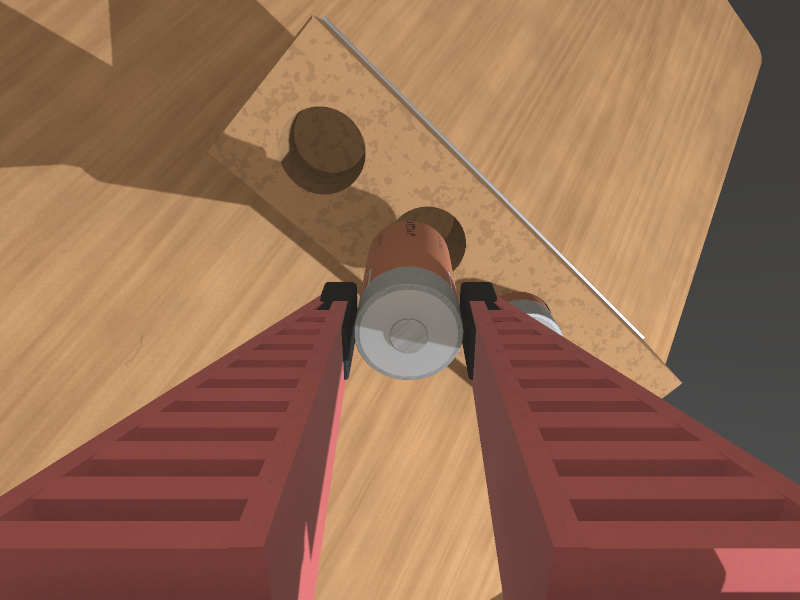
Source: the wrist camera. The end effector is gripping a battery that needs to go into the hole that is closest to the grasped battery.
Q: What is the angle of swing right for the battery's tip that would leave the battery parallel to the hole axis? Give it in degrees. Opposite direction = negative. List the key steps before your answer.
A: Tip at (408, 259)
50 mm back along its center line: (408, 334)
If it were straight, that would be at (418, 334)
The difference has a component of 9.7 px left
At about 4.22 px/mm, that's 9.7 / 4.22 = 2.3 mm
Its back end leans asin(2.3 / 50) = 3° that way, so its tip points right
=> -3
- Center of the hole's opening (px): (426, 245)
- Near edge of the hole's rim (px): (419, 207)
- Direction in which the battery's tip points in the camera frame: [0.00, -0.43, 0.91]
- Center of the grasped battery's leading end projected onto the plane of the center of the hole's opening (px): (406, 246)
